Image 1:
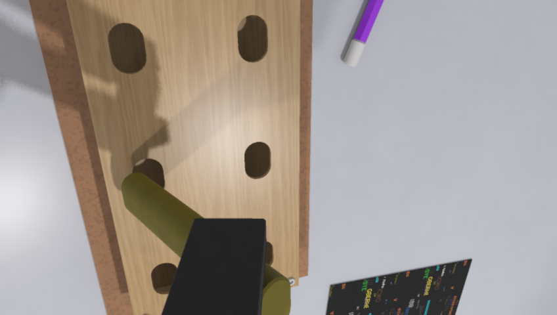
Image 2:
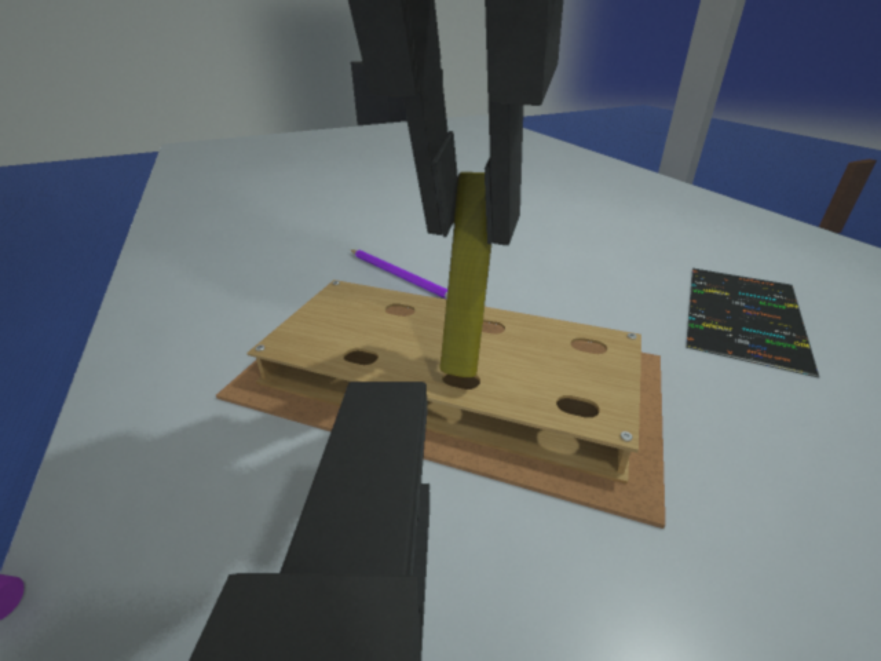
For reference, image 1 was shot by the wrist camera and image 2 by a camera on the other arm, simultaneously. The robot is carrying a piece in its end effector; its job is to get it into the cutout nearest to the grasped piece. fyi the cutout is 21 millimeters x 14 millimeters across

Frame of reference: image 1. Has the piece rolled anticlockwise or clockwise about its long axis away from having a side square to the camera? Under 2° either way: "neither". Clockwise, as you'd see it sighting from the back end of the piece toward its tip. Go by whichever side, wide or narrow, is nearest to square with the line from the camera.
clockwise

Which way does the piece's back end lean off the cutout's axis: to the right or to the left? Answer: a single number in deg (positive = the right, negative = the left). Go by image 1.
22

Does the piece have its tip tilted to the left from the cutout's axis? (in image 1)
yes

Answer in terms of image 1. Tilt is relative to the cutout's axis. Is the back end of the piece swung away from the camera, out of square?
No
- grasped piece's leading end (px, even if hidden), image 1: (135, 191)
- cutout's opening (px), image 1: (149, 178)
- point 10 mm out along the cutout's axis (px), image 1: (150, 188)
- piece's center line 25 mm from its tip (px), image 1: (161, 213)
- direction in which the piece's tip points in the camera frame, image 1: [-0.66, -0.29, 0.70]
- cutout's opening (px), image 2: (461, 379)
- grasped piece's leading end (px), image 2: (458, 372)
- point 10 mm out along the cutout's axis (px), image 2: (461, 364)
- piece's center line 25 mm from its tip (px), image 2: (463, 324)
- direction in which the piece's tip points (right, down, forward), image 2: [-0.09, 0.97, 0.23]
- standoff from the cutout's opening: 10.0 mm
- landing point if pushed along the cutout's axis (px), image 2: (458, 387)
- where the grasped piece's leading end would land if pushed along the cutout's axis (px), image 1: (134, 181)
